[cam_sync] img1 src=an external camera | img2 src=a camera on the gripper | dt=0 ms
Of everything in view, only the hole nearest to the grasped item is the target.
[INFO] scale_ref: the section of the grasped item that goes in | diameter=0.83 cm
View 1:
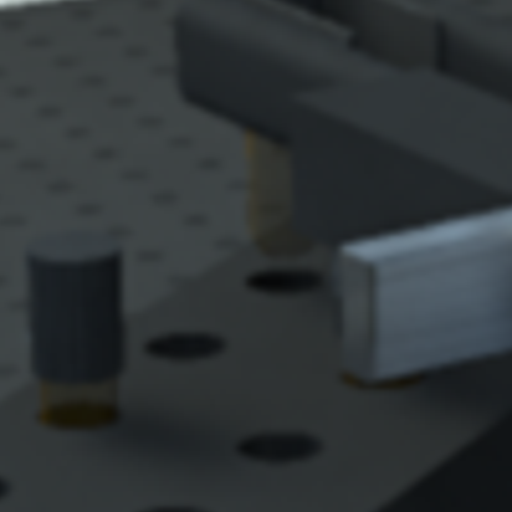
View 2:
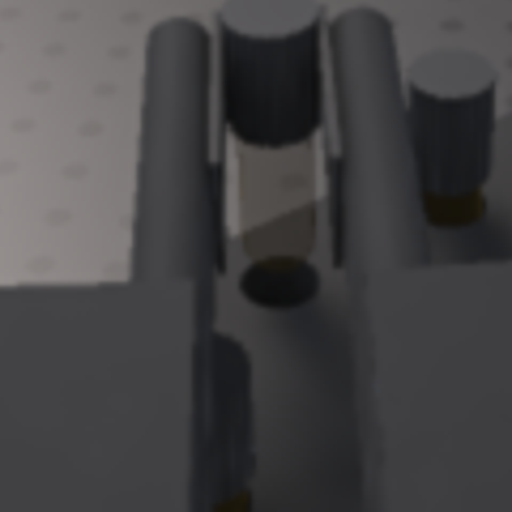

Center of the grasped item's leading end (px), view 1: [285, 257]
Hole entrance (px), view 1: [285, 280]
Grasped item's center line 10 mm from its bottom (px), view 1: [283, 174]
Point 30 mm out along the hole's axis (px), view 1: [279, 29]
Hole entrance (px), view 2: [280, 282]
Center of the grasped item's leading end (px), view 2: [279, 263]
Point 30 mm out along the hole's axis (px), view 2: [271, 66]
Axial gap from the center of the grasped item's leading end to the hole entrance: 2.9 mm
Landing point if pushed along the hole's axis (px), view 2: [280, 282]
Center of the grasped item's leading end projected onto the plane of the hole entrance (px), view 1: [285, 280]
